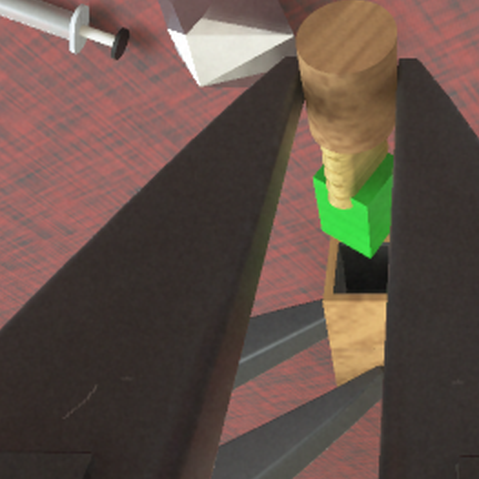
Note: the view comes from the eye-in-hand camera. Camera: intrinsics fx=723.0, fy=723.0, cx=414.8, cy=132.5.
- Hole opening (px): (367, 267)
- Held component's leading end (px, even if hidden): (363, 224)
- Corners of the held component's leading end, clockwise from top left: (355, 192), (401, 216), (370, 258), (324, 231)
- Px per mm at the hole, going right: 4.1
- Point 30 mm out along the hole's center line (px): (359, 180)
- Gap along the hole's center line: 18 mm
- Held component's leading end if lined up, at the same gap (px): (363, 217)
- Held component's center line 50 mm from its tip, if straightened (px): (345, 39)
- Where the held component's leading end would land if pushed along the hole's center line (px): (367, 274)

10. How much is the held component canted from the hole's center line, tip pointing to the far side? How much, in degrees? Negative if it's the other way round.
10.9

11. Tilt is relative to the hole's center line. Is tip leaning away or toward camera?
away

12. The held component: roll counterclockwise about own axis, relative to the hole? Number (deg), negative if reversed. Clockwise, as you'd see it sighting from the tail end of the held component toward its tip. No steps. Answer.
-31.2

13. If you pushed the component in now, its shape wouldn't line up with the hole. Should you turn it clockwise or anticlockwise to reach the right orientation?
Turn it anticlockwise.

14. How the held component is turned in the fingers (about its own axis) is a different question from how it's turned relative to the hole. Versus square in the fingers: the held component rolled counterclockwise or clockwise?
Clockwise

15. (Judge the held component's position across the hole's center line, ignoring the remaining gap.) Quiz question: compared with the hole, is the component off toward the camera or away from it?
Toward it
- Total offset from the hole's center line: 2 mm
